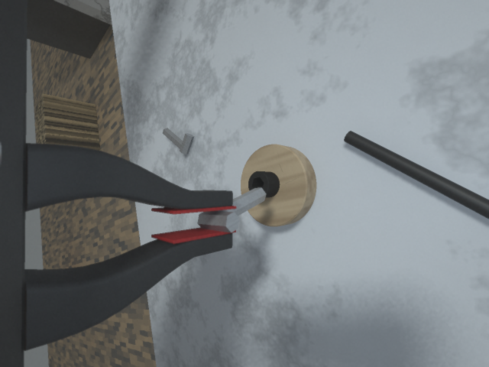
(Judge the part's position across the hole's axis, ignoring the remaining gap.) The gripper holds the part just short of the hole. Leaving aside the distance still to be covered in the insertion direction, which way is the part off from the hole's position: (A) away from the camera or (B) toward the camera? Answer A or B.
B
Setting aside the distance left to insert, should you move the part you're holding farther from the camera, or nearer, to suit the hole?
Farther
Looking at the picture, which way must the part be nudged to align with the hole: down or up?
Up
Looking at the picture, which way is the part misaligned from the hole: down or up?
Down
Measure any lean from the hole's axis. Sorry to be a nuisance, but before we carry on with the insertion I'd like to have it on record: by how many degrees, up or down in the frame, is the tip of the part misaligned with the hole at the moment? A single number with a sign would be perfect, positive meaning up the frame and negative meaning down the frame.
+16.5°
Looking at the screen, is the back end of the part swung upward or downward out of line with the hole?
downward
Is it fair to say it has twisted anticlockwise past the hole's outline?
No
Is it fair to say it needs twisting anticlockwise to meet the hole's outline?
Yes
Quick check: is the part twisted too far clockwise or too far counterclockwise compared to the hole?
clockwise
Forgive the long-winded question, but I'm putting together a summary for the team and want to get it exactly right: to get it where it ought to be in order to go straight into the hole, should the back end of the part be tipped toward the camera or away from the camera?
Away
